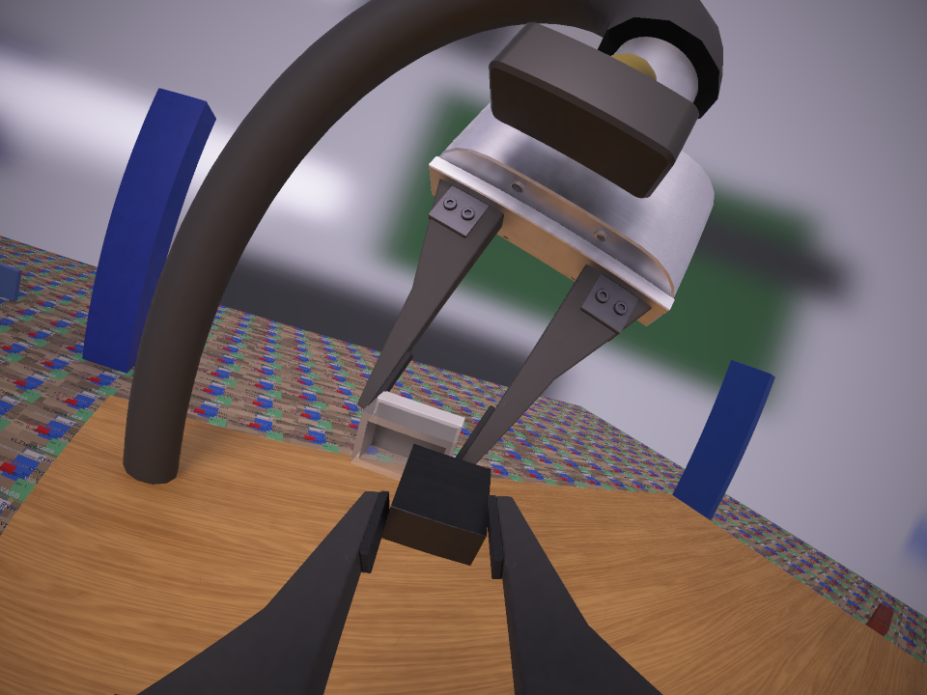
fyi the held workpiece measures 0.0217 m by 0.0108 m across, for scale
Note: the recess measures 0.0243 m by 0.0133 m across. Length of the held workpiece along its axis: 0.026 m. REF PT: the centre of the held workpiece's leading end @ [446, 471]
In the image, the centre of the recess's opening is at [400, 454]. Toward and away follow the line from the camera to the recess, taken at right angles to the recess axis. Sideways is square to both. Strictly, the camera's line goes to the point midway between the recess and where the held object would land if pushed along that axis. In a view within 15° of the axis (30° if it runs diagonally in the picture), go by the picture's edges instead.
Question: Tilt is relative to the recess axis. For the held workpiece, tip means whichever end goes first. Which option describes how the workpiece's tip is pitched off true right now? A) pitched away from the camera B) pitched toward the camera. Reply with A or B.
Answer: B
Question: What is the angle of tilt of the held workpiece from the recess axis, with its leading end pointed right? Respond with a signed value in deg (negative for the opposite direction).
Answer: -5
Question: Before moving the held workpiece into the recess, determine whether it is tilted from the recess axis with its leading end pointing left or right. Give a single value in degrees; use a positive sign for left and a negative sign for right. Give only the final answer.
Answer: 5
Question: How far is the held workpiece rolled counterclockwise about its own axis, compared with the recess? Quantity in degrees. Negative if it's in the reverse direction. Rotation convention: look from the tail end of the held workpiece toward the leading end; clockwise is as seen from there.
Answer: -2
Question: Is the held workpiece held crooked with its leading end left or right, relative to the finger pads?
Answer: right
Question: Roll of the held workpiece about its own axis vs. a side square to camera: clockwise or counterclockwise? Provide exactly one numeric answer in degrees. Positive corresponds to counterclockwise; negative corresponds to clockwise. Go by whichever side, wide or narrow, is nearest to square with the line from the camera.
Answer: -8
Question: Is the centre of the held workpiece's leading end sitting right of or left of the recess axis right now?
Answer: right
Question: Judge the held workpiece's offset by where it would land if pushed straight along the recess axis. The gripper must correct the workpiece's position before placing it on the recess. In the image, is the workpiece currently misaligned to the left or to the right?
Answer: To the right
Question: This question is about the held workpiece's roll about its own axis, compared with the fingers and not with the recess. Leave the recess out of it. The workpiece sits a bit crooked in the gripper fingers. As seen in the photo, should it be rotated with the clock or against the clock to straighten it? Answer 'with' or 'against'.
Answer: against
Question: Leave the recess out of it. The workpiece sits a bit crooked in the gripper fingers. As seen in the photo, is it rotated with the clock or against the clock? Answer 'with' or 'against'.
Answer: with
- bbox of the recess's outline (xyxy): [358, 420, 445, 486]
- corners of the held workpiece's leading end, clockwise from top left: [413, 443], [491, 469], [477, 497], [403, 473]
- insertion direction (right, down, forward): [0.12, -0.17, 0.98]
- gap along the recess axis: 9.3 mm
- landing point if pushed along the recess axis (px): [451, 457]
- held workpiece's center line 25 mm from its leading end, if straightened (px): [429, 521]
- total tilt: 9 degrees
